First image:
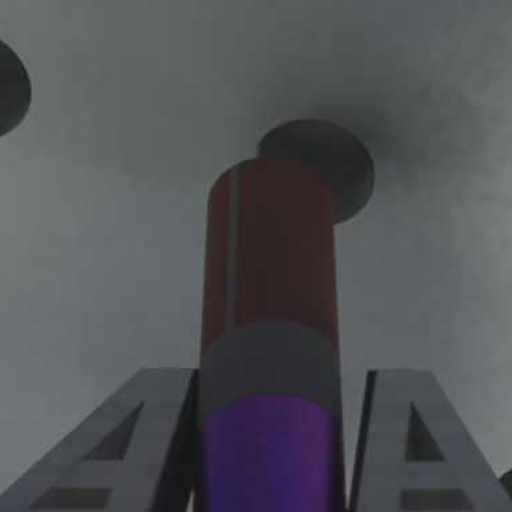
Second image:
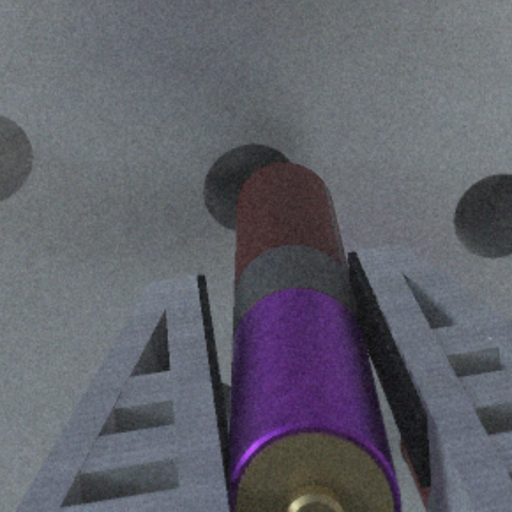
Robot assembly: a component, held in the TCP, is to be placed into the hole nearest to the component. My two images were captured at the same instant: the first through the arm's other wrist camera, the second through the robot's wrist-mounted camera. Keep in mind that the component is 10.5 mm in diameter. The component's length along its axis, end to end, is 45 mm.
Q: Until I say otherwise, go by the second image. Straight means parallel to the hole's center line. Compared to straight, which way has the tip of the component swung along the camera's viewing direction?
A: Away from the camera

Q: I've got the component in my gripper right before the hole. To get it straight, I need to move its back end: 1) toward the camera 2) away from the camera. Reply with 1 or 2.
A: 2

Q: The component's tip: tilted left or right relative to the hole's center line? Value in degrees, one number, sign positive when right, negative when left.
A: 6

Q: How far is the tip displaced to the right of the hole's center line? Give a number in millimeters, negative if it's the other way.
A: 2.9
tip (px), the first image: x=270, y=202
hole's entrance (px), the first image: x=313, y=173
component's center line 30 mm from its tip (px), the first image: x=270, y=471
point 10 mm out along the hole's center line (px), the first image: x=297, y=233
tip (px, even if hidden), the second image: x=285, y=208
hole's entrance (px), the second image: x=251, y=188
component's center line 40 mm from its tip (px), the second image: x=310, y=464
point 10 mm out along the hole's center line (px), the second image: x=266, y=239
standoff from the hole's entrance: 5.0 mm
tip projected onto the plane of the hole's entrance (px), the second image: x=276, y=184
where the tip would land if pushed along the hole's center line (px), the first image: x=279, y=173

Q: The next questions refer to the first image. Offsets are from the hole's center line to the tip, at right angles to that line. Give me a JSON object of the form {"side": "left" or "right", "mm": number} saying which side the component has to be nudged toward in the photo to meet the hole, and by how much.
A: {"side": "right", "mm": 2.8}

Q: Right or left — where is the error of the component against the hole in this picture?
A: Left
